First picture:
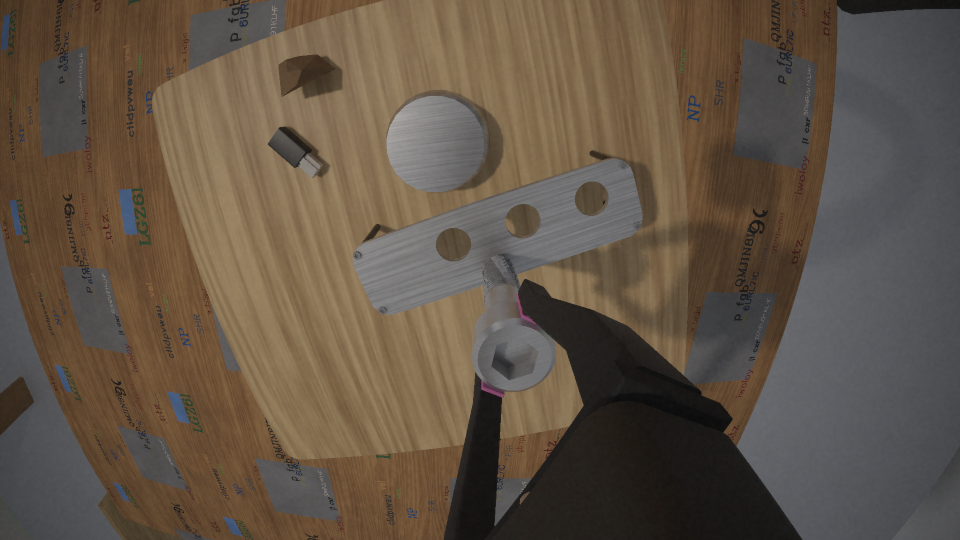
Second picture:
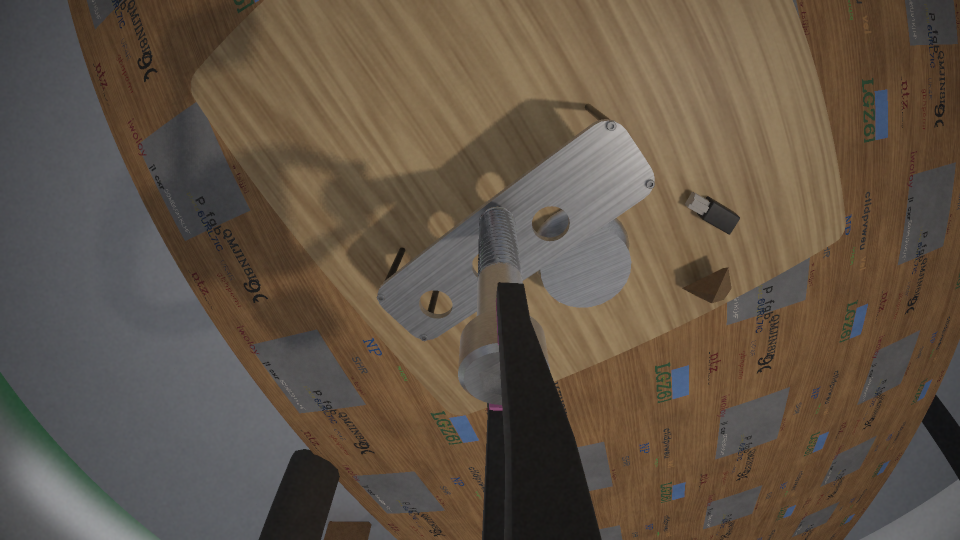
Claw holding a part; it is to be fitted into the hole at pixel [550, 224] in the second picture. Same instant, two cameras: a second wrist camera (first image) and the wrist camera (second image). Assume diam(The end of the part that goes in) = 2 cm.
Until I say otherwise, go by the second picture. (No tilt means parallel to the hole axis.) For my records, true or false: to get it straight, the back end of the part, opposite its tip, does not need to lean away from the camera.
True

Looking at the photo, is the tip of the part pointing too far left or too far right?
It's pointing too far left.

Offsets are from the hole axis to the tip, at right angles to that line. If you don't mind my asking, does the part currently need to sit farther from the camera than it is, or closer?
farther

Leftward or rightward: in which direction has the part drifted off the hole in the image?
Leftward

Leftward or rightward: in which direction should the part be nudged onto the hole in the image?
Rightward
